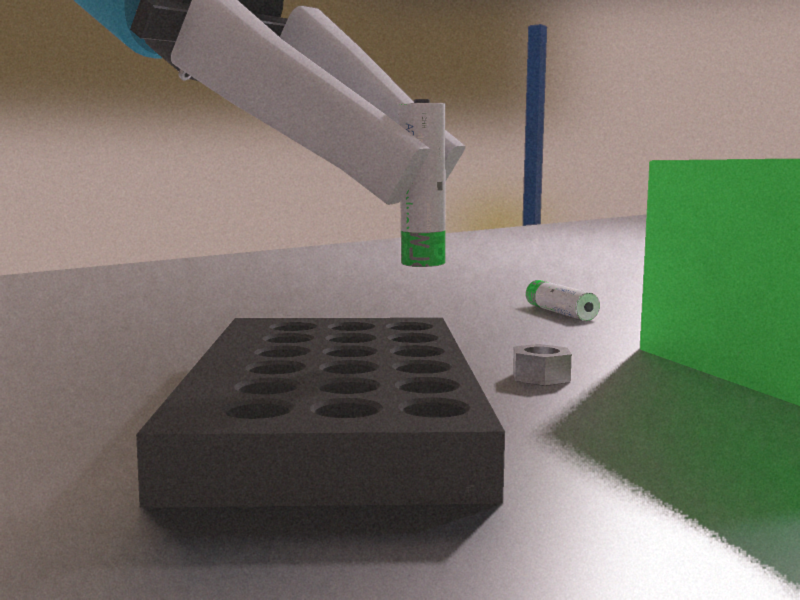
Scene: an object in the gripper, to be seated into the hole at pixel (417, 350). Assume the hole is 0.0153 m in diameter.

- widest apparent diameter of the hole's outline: 48 px
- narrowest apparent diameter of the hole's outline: 10 px
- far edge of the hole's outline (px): (417, 345)
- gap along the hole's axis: 27 mm
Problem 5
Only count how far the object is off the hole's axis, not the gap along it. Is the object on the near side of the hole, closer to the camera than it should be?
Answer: No
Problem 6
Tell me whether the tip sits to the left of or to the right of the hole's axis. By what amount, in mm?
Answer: right, 2 mm
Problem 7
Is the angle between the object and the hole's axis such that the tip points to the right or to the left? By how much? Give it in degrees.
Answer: right, 1°
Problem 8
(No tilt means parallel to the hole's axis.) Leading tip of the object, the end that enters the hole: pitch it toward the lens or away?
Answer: Toward the lens
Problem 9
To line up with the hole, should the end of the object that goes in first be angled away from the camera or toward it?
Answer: toward
